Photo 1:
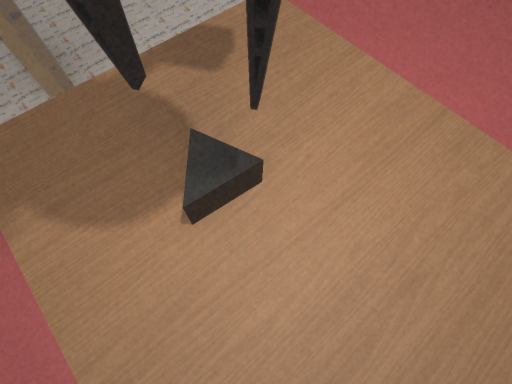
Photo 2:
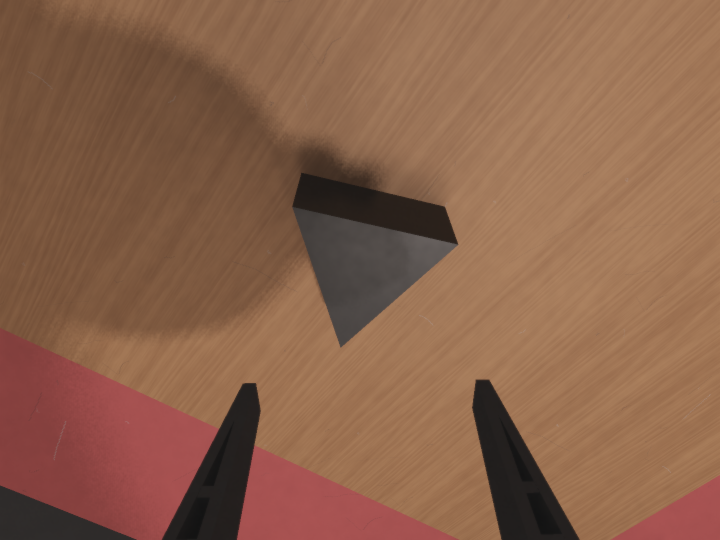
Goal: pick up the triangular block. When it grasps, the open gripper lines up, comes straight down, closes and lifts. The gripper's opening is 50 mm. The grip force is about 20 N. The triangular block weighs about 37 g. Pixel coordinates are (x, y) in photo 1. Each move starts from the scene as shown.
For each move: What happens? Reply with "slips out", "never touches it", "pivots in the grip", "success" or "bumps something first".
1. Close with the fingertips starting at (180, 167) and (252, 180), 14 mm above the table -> bumps something first
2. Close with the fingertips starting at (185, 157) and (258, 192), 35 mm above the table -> never touches it
